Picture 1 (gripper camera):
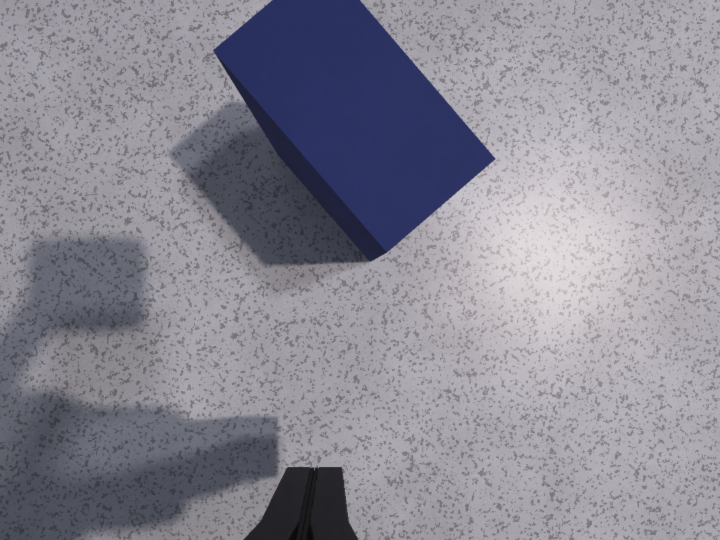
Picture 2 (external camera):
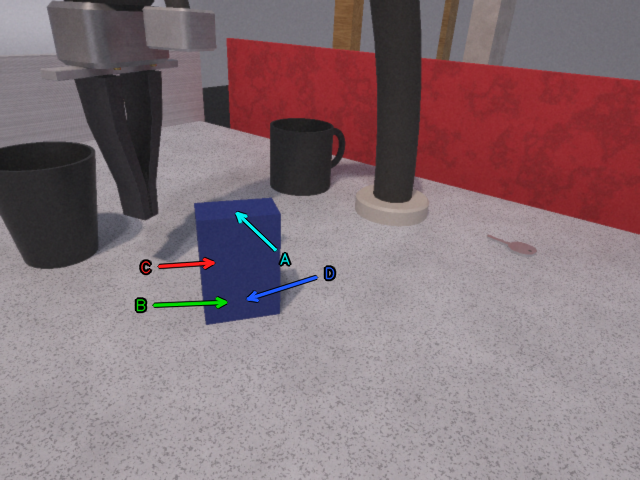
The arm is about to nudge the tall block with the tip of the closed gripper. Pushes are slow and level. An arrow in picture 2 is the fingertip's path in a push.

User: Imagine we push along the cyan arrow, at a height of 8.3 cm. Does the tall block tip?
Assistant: Yes
